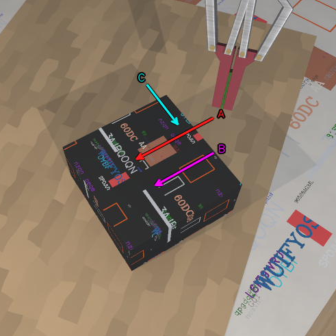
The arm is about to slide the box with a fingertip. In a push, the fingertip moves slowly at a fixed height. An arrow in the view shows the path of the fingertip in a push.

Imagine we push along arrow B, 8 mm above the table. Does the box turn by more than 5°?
No.
